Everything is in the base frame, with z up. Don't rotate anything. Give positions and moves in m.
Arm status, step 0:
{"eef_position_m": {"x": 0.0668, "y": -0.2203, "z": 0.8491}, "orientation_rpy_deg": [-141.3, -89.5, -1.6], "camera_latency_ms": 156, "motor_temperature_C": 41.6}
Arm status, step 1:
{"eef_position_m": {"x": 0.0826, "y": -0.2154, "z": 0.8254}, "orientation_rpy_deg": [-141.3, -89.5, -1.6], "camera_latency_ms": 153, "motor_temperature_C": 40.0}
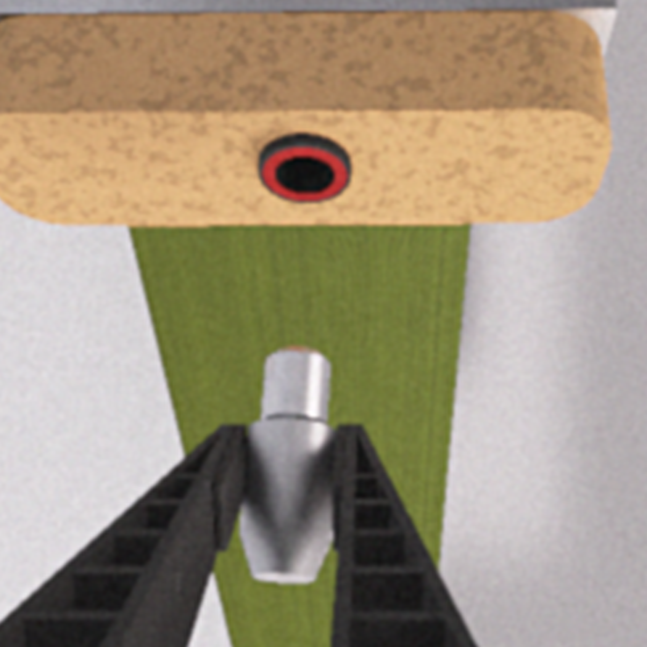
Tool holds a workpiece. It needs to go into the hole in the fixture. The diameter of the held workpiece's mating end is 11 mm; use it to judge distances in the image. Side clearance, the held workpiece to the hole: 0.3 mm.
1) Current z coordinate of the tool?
0.8254 m
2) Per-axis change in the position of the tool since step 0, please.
{"x": 0.0158, "y": 0.0049, "z": -0.0237}
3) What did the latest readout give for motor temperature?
40.0 C
